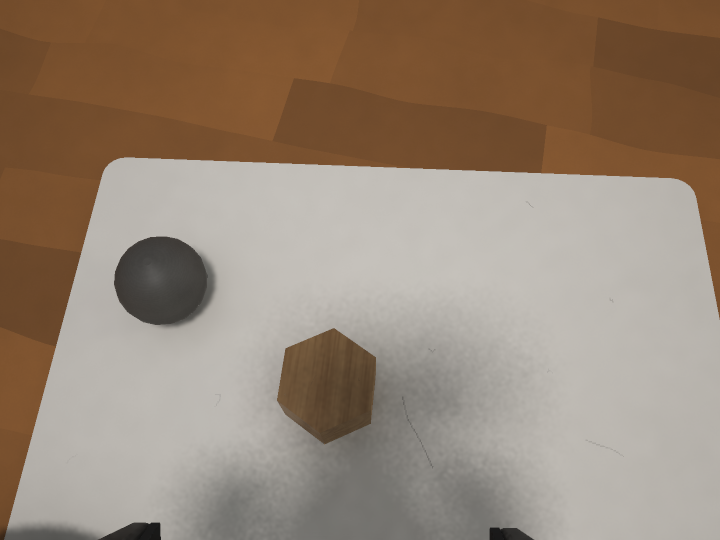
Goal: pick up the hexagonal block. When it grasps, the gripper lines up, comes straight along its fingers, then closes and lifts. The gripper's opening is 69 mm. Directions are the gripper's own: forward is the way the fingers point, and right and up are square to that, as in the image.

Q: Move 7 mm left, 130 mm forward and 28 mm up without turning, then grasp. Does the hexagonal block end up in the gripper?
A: No.

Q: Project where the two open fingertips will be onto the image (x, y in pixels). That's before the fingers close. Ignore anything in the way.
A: [247, 306] and [414, 308]
